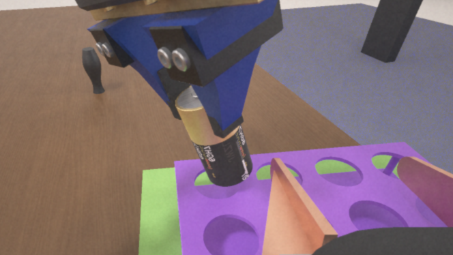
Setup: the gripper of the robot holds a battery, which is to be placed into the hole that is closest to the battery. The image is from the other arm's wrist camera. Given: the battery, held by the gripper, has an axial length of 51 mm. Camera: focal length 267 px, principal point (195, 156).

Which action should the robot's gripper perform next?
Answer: Tilt the battery's top 19° right and 3° farther from the camera, pivoting on its tip. Shift the battery 6.7 mm left and 3.2 mm closer to the camera. Then slide it straight in.

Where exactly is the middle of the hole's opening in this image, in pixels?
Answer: (217, 181)

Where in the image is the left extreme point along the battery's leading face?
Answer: (208, 172)

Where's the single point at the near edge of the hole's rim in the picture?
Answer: (215, 199)

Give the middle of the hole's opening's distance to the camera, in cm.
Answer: 15.5 cm

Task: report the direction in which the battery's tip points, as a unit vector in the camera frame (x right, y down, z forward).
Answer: [0.34, 0.72, 0.61]

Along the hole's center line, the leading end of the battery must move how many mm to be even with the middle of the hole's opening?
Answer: 7.3 mm

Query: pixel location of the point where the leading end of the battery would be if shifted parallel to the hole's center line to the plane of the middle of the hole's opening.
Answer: (229, 178)
